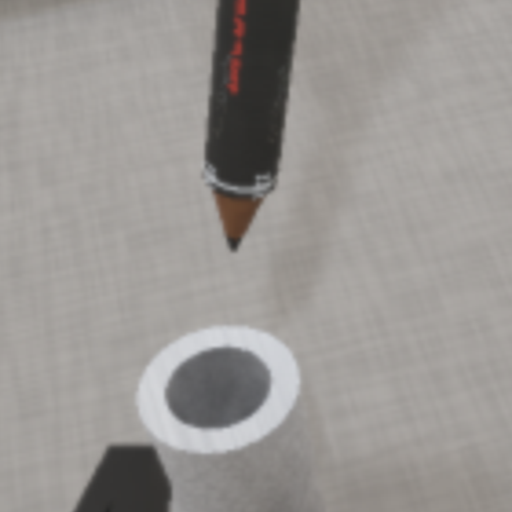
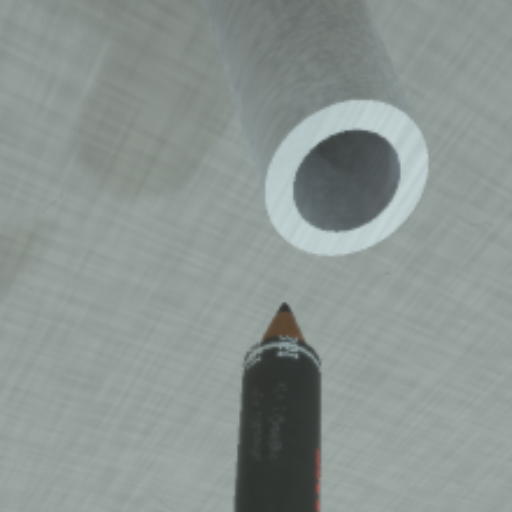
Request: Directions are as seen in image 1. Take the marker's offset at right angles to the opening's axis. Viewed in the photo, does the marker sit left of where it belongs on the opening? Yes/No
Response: No

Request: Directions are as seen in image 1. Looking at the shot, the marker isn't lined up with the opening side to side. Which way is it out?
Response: Right

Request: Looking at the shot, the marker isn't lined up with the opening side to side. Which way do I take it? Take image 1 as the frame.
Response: Left

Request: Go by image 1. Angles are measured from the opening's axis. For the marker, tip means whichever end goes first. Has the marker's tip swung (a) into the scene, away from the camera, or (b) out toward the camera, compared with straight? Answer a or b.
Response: b

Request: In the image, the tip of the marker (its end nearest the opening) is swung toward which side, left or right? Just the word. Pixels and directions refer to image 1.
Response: left

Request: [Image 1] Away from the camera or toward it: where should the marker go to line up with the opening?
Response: Toward it
